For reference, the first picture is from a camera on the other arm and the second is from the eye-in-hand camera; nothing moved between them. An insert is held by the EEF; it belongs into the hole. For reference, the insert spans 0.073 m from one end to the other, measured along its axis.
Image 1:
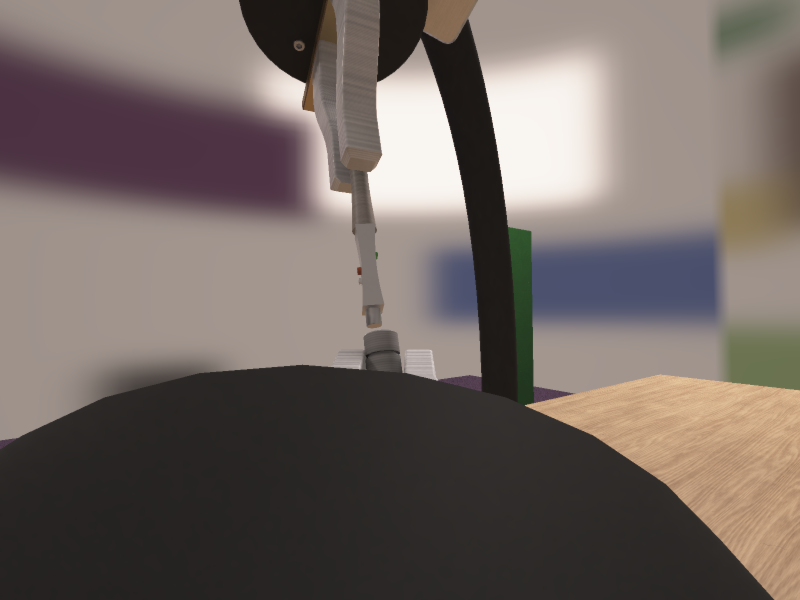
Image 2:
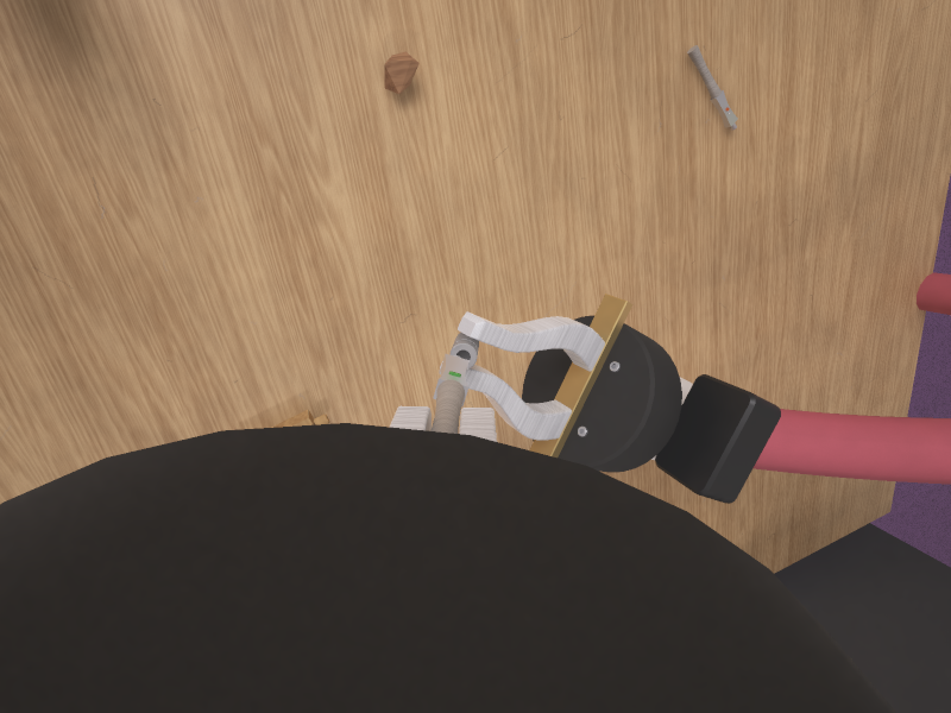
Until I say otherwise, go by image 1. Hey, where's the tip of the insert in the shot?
(374, 326)
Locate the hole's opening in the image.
(380, 334)
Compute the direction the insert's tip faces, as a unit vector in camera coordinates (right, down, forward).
[0.13, 0.93, -0.35]
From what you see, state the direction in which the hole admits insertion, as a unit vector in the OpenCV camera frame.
[0.13, 0.91, -0.39]
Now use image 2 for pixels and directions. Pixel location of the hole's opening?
(463, 357)
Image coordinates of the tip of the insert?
(455, 361)
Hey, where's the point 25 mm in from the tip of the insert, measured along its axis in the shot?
(452, 384)
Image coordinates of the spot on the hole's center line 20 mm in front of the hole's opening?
(458, 372)
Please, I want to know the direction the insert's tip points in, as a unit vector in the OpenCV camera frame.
[-0.02, -0.27, 0.96]
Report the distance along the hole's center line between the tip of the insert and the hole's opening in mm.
4 mm
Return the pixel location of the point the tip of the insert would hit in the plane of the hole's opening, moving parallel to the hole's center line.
(456, 358)
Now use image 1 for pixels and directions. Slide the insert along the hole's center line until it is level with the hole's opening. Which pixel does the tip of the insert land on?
(375, 337)
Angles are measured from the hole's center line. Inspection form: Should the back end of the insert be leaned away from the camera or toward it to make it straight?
The back end should be leaned 2° away from the camera.
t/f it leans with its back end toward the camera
true
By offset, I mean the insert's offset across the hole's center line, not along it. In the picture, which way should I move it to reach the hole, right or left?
right
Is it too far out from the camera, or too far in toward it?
Too far out from the camera, 2 mm.
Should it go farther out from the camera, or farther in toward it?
Farther in toward the camera, 2 mm.
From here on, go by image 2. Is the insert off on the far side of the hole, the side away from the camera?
Yes
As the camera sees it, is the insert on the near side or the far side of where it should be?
the far side
